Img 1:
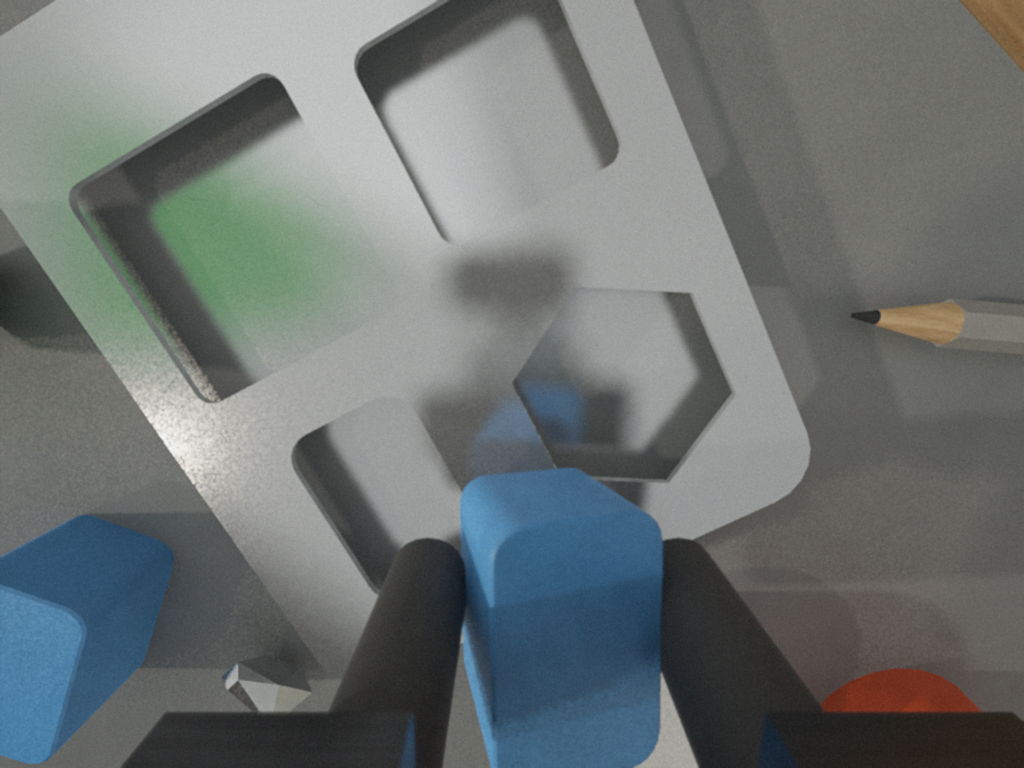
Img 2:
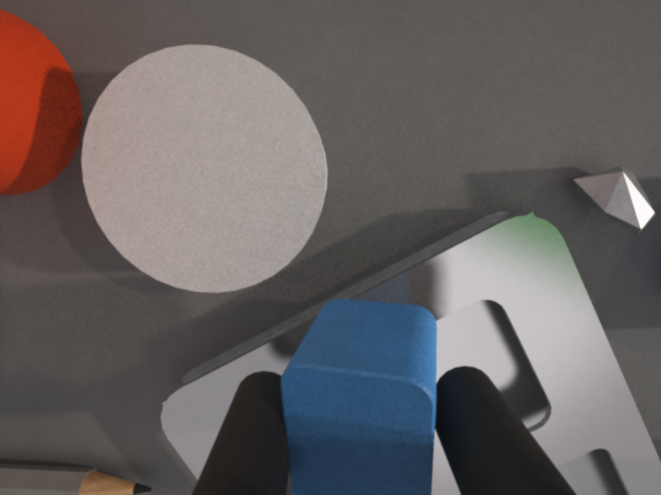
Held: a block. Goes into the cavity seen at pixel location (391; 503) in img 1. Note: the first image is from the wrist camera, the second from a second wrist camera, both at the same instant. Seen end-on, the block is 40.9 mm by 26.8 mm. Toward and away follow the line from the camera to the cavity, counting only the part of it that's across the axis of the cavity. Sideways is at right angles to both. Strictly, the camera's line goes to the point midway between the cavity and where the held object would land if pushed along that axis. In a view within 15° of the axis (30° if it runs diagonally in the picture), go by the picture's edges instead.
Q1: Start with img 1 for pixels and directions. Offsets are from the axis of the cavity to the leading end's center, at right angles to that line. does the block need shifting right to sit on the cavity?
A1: no

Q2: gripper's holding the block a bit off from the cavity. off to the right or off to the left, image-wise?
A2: to the right

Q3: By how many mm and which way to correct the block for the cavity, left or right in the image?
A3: 31 mm left

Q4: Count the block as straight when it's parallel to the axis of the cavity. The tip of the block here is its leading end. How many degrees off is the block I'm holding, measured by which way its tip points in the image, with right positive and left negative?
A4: -13°

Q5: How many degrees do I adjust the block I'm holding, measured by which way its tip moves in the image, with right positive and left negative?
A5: 13°

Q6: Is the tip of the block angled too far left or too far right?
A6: Too far left

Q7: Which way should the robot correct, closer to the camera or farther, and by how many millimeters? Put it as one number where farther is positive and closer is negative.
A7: -2 mm

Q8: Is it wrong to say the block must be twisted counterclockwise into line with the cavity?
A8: No

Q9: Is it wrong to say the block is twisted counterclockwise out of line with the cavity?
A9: Yes

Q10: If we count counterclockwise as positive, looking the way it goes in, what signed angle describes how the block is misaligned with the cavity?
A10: -27°

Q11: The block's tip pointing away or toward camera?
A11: away

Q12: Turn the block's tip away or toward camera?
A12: toward

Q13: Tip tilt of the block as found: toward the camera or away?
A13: As found, the tip is tilted 10° away from the camera.
